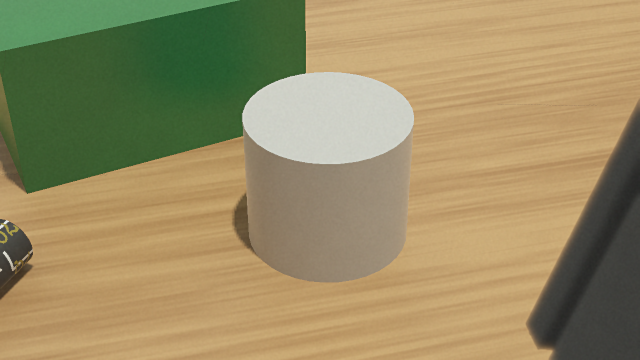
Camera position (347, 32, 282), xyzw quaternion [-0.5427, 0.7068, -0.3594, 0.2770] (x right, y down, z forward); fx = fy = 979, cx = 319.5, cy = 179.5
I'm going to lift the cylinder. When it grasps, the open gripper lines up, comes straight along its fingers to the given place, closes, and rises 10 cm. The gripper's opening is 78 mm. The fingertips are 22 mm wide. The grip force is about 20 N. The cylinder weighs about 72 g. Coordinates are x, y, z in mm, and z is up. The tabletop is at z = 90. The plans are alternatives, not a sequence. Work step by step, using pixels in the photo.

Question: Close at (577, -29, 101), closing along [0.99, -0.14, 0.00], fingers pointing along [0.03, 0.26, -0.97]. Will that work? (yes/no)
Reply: Open fingertips: (304, 132) and (336, 288)
Their height above the table: 11 mm
Way in: clear.
The fingers overlap it by 35 mm from their tips.
Width at the pads: 48 mm
Once gripped, the pads press on it head-on.
Weight: about 72 g
Center of mass: (327, 174)
The pads can hold that.
Answer: yes

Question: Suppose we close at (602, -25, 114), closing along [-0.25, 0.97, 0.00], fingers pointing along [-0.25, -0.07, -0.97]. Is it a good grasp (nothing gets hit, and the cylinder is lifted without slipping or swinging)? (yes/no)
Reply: Open fingertips: (171, 159) and (389, 93)
Their height above the table: 24 mm
Way in: clear.
The fingers overlap it by 17 mm from their tips.
They meet a corner or a slope.
That's too steep for friction to hold.
Answer: no

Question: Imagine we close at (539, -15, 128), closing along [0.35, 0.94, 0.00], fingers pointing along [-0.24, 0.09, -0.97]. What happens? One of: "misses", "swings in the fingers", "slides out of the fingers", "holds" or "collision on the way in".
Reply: Open fingertips: (155, 201) and (458, 220)
Their height above the table: 38 mm
Way in: clear.
Between the pads: nothing. They close 3 mm to the side of it.
Answer: misses
